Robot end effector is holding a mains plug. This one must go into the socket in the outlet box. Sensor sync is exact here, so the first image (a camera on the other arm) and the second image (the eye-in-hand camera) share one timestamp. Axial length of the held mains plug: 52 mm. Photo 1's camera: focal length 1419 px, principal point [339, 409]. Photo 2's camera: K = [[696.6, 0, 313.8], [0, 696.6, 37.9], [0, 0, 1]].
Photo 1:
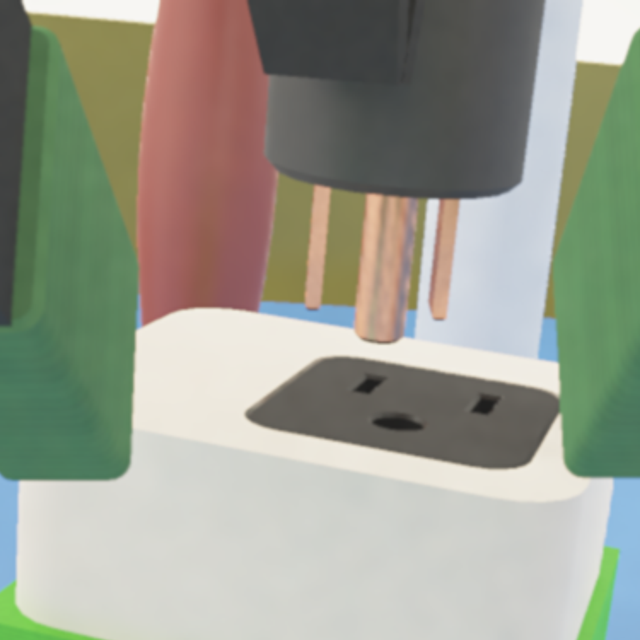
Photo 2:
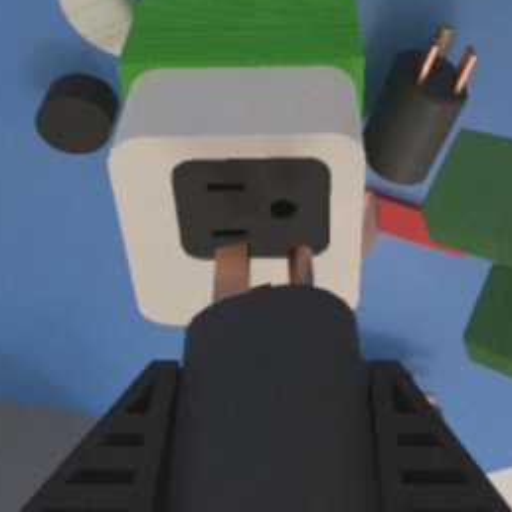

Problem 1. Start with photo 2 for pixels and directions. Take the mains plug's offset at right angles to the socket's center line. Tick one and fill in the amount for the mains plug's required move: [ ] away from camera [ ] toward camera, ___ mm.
Toward camera, 3.6 mm
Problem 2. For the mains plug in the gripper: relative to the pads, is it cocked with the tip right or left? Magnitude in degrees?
Left, 3.7 deg
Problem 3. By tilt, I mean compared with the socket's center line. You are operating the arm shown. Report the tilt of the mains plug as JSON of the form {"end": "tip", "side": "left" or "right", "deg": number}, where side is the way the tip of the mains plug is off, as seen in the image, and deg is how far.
{"end": "tip", "side": "left", "deg": 1.8}
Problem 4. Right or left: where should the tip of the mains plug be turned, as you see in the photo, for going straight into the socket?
right
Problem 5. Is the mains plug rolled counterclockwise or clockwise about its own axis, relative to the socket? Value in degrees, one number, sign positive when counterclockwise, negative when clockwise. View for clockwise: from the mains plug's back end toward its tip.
17.8
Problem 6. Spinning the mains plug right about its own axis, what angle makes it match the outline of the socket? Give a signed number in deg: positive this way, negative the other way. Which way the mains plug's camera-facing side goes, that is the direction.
17.8
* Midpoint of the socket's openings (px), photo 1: [412, 406]
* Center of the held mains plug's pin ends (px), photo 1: [376, 322]
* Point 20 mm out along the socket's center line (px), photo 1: [434, 211]
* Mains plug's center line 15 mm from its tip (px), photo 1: [391, 170]
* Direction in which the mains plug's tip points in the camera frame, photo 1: [-0.09, 0.94, 0.33]
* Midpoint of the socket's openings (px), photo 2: [253, 211]
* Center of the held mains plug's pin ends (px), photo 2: [270, 260]
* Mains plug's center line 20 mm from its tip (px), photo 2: [271, 356]
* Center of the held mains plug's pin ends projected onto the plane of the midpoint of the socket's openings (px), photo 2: [271, 224]
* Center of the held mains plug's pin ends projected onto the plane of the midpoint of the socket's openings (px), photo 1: [367, 408]
